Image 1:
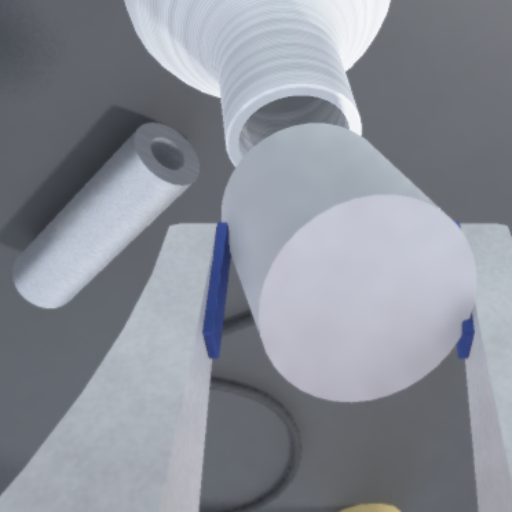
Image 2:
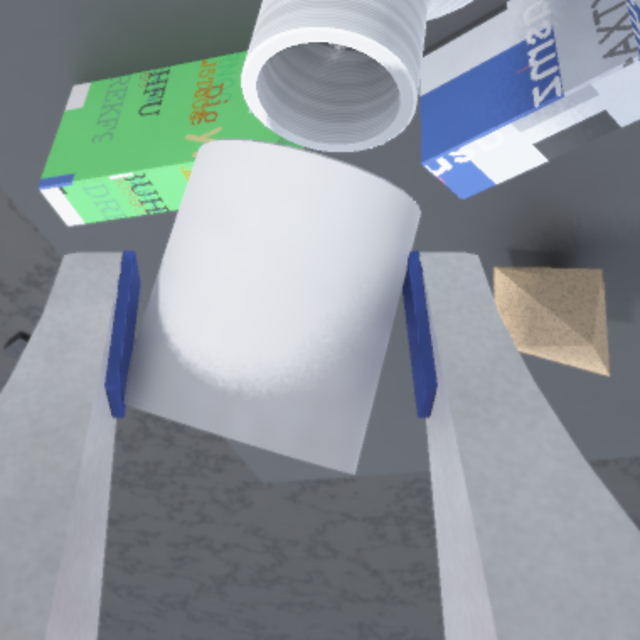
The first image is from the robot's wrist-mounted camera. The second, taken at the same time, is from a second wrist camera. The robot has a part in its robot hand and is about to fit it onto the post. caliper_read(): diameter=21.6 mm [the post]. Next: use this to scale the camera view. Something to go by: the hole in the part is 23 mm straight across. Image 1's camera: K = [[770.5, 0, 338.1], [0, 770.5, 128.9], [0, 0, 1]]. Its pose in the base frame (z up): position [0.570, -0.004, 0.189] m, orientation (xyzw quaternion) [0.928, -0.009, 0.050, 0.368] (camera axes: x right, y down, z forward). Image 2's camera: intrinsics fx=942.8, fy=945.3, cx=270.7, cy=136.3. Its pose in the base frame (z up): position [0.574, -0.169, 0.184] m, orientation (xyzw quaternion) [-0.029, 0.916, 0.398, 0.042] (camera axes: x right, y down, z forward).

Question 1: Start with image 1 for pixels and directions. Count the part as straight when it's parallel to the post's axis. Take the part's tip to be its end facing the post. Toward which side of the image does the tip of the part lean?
Left
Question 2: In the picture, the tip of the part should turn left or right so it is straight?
right
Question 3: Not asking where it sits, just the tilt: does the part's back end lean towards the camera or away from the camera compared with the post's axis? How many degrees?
towards, 22.3°
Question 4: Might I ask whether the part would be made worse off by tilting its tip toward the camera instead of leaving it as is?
No
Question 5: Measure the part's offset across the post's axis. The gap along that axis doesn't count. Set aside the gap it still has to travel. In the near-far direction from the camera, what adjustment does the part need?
Move it nearer the camera.
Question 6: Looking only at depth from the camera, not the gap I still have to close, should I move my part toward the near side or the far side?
Toward the near side.
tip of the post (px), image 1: (295, 139)
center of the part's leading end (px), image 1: (309, 207)
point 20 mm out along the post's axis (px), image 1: (315, 234)
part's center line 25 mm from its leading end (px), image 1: (363, 289)
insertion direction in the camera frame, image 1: [-0.18, -0.65, 0.74]
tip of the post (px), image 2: (327, 96)
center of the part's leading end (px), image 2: (308, 182)
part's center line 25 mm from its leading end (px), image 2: (243, 407)
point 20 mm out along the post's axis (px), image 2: (300, 228)
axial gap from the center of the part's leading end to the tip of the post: 14.1 mm
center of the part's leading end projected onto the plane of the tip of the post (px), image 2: (327, 92)
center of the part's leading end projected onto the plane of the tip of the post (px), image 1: (295, 142)
